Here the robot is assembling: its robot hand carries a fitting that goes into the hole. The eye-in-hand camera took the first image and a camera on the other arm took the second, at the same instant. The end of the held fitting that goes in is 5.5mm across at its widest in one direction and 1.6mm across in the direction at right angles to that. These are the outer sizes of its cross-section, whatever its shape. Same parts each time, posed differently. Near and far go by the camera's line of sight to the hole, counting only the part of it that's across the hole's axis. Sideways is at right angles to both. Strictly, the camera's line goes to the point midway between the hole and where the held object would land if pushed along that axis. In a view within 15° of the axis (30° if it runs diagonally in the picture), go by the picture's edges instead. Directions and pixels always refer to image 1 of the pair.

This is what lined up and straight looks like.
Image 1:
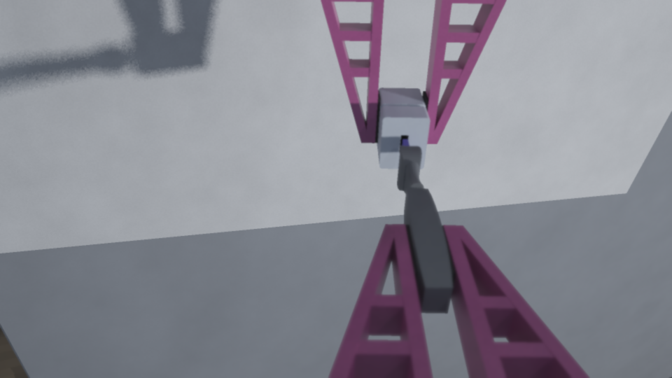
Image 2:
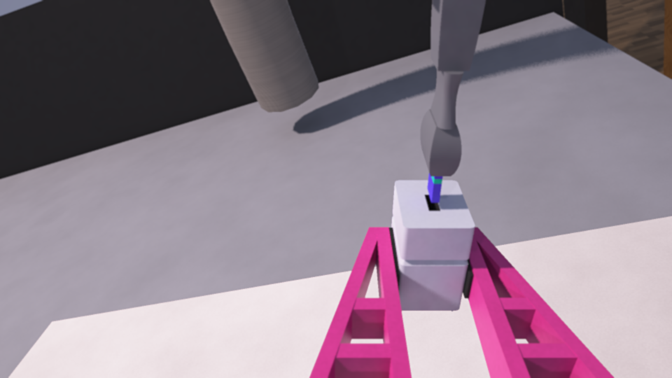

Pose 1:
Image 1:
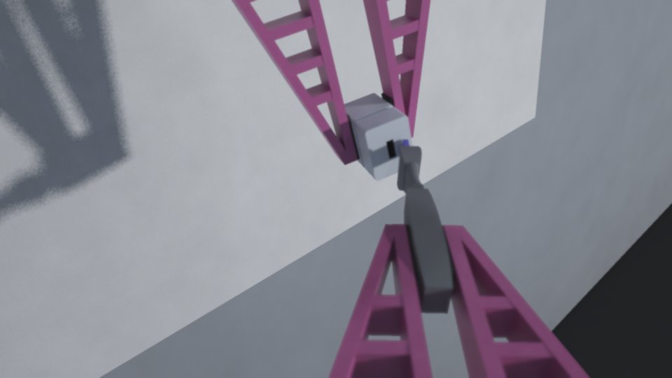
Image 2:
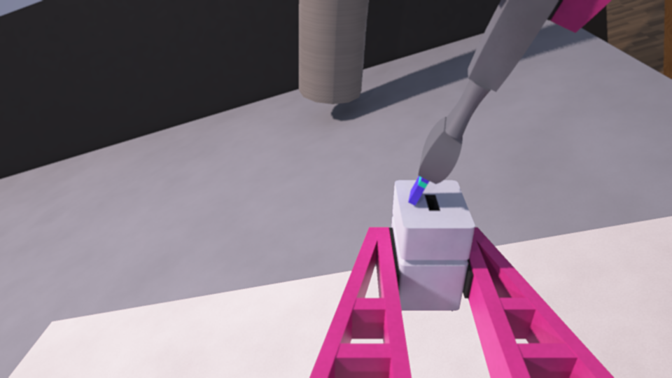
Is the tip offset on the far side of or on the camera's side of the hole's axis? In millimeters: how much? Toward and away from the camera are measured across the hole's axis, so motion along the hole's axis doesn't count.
far side, 2.7 mm
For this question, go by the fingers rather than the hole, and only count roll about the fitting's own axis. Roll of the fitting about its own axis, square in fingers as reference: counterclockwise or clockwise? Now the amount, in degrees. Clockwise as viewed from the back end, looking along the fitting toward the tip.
0°
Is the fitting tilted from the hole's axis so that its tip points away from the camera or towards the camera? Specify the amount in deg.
away, 13°
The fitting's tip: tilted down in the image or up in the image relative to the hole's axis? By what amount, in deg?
up, 18°
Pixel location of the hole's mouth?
[391, 149]

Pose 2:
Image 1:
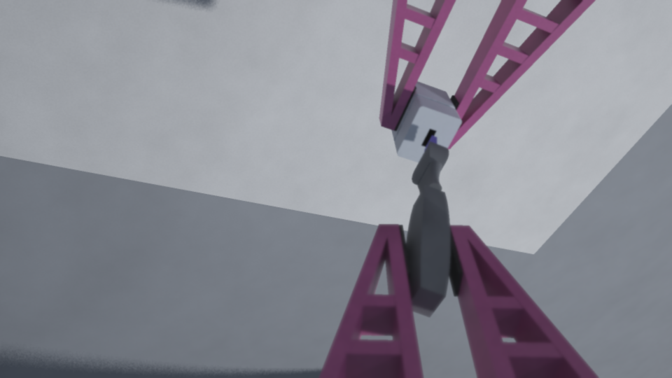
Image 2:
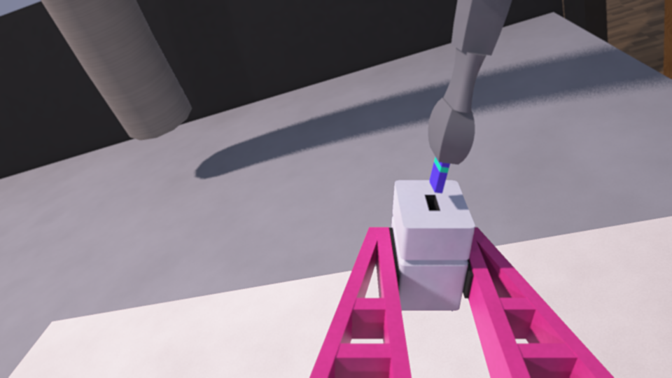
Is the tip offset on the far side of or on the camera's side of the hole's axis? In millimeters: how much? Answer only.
camera's side, 0.4 mm
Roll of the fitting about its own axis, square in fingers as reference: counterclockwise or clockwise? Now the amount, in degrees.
clockwise, 18°
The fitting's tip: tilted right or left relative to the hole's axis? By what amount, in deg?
right, 11°
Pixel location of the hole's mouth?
[428, 138]

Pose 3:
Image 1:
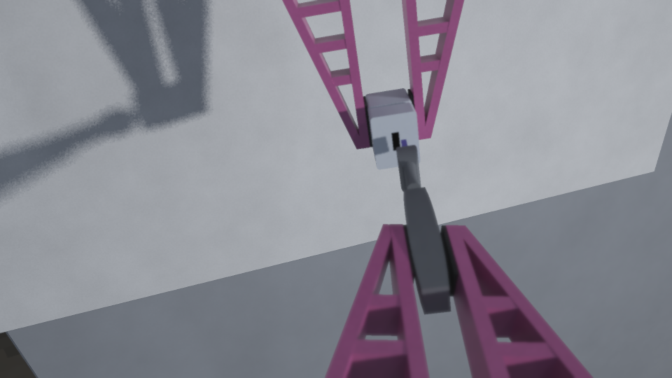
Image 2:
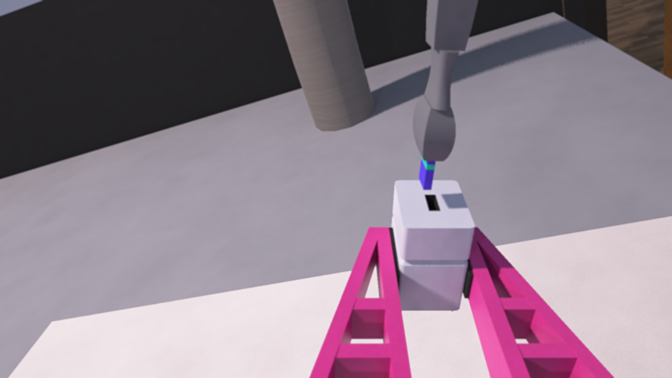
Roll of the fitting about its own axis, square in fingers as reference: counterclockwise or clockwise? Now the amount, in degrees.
counterclockwise, 11°
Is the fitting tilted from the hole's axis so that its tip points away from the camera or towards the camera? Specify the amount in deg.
towards, 4°
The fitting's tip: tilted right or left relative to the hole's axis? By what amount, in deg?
right, 3°
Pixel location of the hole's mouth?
[396, 141]

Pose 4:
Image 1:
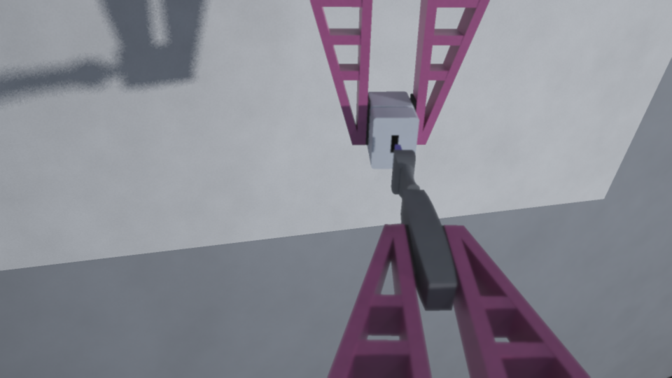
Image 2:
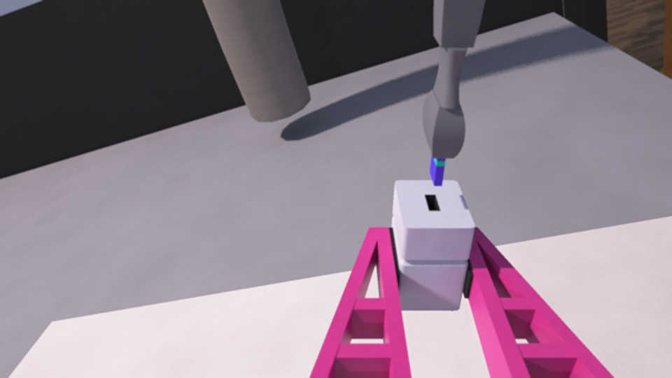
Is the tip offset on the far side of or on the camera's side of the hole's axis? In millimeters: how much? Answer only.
camera's side, 0.2 mm
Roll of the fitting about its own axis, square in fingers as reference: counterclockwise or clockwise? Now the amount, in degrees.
0°
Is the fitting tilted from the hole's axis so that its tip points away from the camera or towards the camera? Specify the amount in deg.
0°
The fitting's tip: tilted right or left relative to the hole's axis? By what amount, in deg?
0°
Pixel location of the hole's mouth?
[394, 144]

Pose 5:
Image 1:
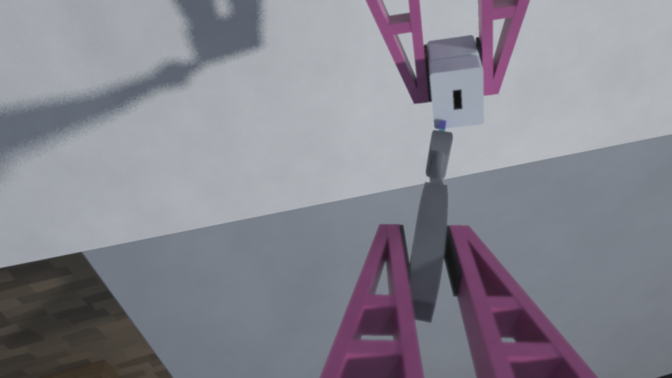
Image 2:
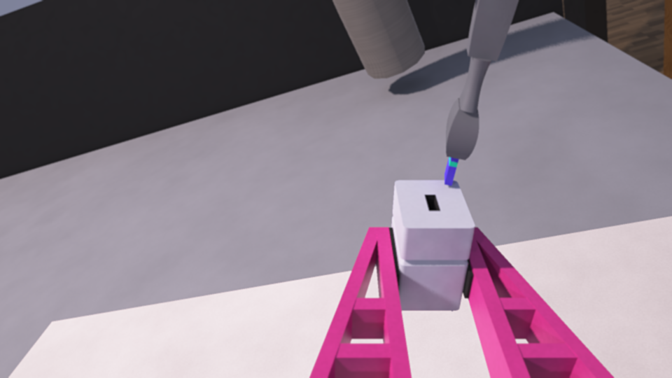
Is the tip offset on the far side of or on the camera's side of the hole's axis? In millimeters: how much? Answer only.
far side, 7.9 mm
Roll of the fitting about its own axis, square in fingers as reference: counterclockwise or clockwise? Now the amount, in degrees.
counterclockwise, 1°
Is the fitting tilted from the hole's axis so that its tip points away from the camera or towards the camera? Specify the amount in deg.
towards, 4°
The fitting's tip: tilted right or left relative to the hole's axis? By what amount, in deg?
right, 8°
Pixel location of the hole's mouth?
[457, 99]
